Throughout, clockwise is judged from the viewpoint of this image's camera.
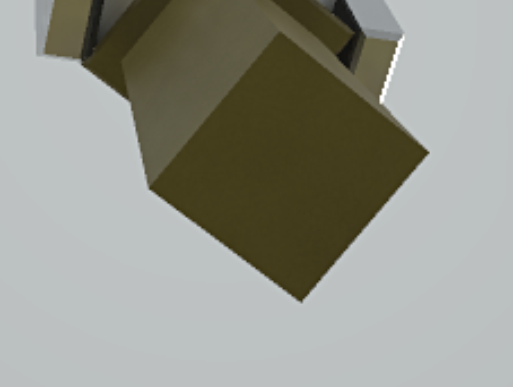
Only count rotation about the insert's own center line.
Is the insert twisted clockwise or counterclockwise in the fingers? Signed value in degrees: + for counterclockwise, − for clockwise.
-29.0

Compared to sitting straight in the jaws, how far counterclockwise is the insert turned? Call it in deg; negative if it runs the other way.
-29.0
